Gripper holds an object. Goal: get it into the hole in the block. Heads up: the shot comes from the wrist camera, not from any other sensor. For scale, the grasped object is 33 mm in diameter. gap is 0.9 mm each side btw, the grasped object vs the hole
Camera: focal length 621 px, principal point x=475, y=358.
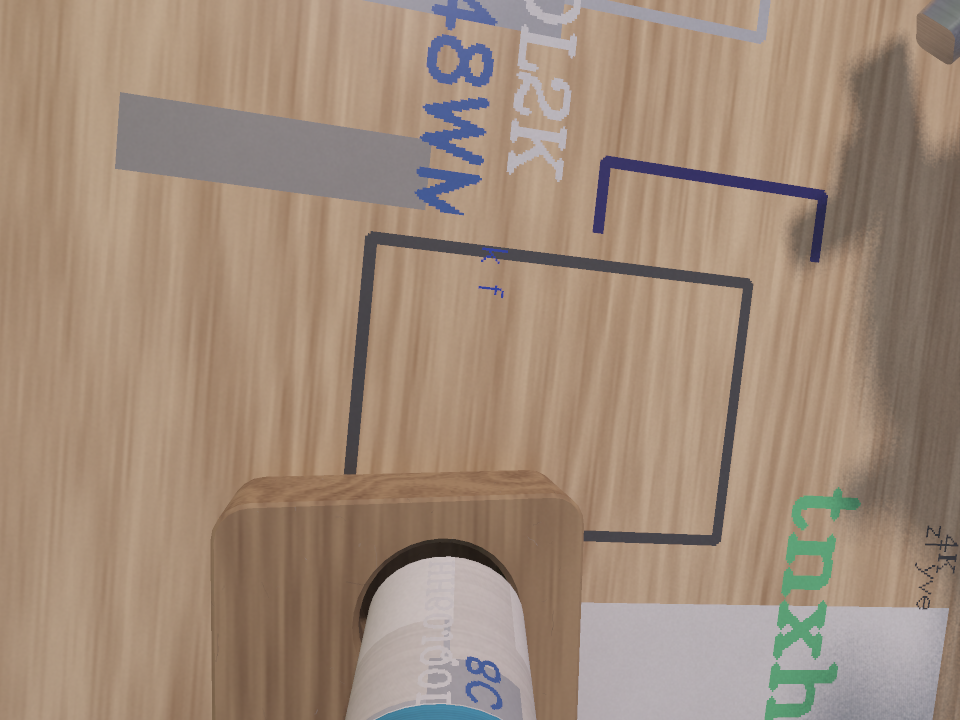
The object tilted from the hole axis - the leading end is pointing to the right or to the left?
right
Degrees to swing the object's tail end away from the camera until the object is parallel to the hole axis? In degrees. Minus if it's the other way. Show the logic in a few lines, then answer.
Leading end at x=446, y=621
20 mm back along its center line: x=442, y=700
If it were straight, that would be at x=460, y=675
The difference has a component of 19.8 px further from the camera
At about 5.15 px/mm, that's 19.8 / 5.15 = 3.8 mm
Its tail end leans asin(3.8 / 20) = 11° that way, so its leading end points nearer to the camera
=> -11
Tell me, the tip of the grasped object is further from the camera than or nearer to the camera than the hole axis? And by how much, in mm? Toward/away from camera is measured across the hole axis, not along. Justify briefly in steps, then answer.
Leading end at x=446, y=621, hole at x=438, y=621
Gap along the axis ≈ 4.7 mm
Pushed straight in, it lands at x=443, y=611
Its miss has a component of 8.5 px nearer to the camera
Scale that way ≈ 4.31 px/mm
Offset = 8.5 / 4.31 = 2.0 mm
=> nearer, 2.0 mm
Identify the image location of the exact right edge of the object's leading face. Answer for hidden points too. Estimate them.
x=522, y=608
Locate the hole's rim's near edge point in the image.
x=419, y=548
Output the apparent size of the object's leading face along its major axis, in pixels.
155 px
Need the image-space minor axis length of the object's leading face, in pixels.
126 px
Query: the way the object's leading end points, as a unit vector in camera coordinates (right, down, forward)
[-0.01, -0.31, 0.95]
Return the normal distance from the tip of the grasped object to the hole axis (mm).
2.5 mm
